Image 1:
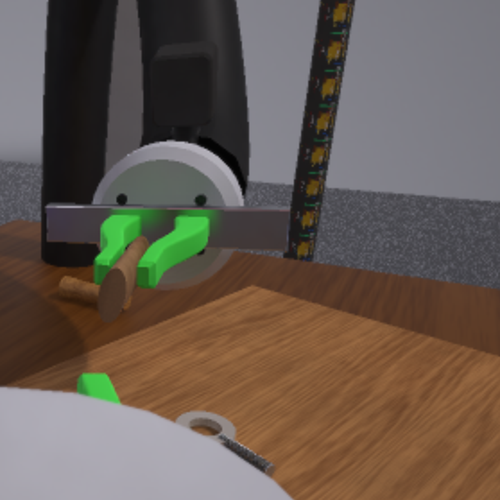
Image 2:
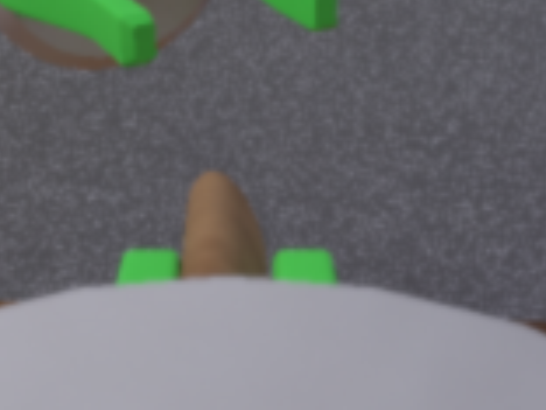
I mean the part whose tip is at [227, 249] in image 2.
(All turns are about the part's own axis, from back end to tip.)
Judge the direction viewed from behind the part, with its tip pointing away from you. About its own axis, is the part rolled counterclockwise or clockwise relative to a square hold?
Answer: counterclockwise

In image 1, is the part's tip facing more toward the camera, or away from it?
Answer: toward

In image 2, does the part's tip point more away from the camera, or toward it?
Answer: away

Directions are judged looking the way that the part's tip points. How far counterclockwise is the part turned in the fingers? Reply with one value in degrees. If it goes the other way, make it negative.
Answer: 12.5
